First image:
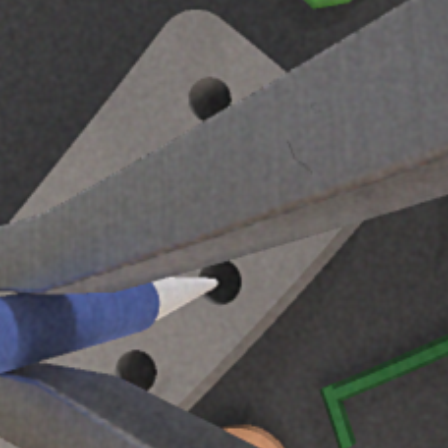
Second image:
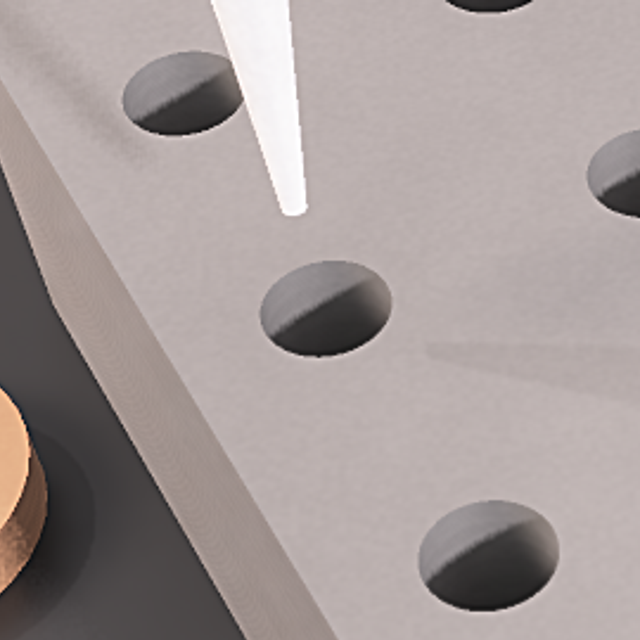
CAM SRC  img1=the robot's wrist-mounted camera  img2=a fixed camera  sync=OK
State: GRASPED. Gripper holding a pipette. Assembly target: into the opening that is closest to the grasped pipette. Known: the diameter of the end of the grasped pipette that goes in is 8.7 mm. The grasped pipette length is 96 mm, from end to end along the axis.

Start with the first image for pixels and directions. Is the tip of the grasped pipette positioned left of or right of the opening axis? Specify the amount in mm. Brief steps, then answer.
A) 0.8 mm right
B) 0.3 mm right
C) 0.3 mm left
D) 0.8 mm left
Tip at [213, 283], opening at [219, 281]
Gap along the axis ≈ 11.1 mm
Pushed straight in, it lands at [223, 282]
Its miss has a component of 3.5 px right
Scale that way ≈ 4.41 px/mm
Offset = 3.5 / 4.41 = 0.8 mm
Answer: A

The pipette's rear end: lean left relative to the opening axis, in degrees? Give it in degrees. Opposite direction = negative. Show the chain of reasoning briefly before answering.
Tip at [213, 283]
50 mm back along its center line: [96, 311]
If it were straight, that would be at [148, 289]
The difference has a component of 54.4 px left
At about 6.05 px/mm, that's 54.4 / 6.05 = 9.0 mm
Its rear end leans asin(9.0 / 50) = 10° that way, so its tip points right
Answer: 10

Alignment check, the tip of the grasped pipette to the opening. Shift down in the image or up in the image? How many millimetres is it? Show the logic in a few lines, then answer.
Tip at [213, 283], opening at [219, 281]
Gap along the axis ≈ 11.1 mm
Pushed straight in, it lands at [223, 282]
Its miss has a component of 0.1 px down in the image
Scale that way ≈ 4.71 px/mm
Offset = 0.1 / 4.71 = 0.0 mm
Answer: 0.0 mm

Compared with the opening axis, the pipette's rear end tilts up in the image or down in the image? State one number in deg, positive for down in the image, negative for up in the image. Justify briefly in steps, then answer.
Tip at [213, 283]
50 mm back along its center line: [96, 311]
If it were straight, that would be at [148, 289]
The difference has a component of 23.7 px down in the image
At about 6.52 px/mm, that's 23.7 / 6.52 = 3.6 mm
Its rear end leans asin(3.6 / 50) = 4° that way, so its tip points up in the image
Answer: 4
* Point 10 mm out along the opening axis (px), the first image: [210, 282]
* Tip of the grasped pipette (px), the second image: [294, 208]
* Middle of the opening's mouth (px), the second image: [326, 308]
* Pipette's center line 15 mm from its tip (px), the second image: [254, 20]
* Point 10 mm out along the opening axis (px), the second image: [301, 211]
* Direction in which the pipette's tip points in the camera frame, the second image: [0.04, 0.72, 0.69]
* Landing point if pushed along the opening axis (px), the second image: [321, 315]

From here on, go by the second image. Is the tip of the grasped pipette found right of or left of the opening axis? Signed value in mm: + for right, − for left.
-0.4

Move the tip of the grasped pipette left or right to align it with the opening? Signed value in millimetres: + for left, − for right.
-0.4

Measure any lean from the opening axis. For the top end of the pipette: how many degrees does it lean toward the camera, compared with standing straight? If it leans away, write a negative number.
-11°
